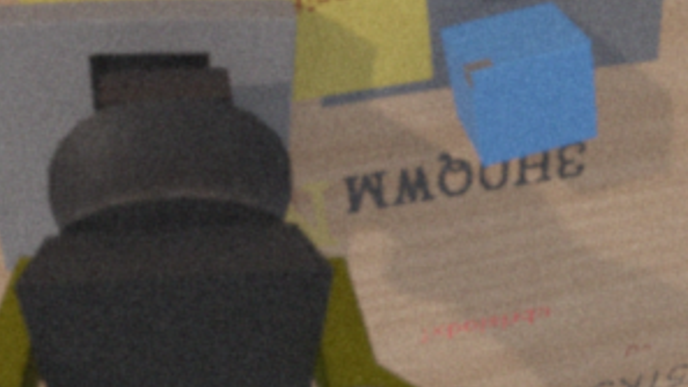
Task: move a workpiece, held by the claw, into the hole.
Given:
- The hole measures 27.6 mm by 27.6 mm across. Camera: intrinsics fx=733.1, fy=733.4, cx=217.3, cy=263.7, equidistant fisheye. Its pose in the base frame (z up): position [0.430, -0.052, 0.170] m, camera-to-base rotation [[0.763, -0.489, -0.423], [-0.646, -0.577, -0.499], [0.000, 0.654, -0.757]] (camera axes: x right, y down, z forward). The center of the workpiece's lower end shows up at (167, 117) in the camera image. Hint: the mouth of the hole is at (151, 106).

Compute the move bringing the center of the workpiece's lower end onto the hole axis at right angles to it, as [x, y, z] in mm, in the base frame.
[-4.3, 1.6, 0.0]
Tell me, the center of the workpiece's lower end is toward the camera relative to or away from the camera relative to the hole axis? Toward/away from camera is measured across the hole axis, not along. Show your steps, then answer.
Leading end at (167, 117), hole at (151, 106)
Gap along the axis ≈ 8.4 mm
Pushed straight in, it lands at (169, 100)
Its miss has a component of 8.0 px toward the camera
Scale that way ≈ 3.64 px/mm
Offset = 8.0 / 3.64 = 2.2 mm
Answer: toward
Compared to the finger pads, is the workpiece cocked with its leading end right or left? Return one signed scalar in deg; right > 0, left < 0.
-4
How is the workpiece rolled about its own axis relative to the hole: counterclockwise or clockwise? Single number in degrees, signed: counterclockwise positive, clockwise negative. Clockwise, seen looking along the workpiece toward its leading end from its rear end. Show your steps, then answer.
Across its leading end, its midline runs from (110, 120) to (223, 115)
Matched to the hole, that would run from (110, 120) to (223, 115)
So it's rolled about 0°
Answer: 0
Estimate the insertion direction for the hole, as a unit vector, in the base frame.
[0.00, 0.00, -1.00]
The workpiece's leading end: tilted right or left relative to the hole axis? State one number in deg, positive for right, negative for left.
-5
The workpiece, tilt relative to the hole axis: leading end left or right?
left
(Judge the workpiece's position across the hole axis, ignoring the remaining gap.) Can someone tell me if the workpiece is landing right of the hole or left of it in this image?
It's landing right of it.
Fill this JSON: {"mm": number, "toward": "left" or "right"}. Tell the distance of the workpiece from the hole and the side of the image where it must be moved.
{"mm": 4.0, "toward": "left"}
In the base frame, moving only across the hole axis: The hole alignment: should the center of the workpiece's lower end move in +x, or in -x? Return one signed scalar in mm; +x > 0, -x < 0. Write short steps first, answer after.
Move right ≈ -4.0 mm, along [0.65, -0.76, 0.00]
Move away from the camera ≈ 2.2 mm, along [-0.76, -0.65, 0.00]
x: -4.0 × 0.65 + 2.2 × -0.76 = -4.3 mm
Answer: -4.3
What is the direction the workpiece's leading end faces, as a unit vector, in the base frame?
[0.01, 0.13, -0.99]
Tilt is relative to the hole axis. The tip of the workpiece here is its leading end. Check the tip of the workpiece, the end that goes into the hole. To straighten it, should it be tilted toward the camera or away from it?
Away from it
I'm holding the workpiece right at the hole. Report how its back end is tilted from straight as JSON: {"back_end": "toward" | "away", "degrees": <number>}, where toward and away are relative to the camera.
{"back_end": "away", "degrees": 5}
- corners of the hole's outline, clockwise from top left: (89, 55), (208, 53), (209, 154), (99, 155)
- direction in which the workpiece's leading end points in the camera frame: [-0.08, -0.72, 0.69]
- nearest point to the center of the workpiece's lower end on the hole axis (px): (148, 123)
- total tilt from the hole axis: 7 deg
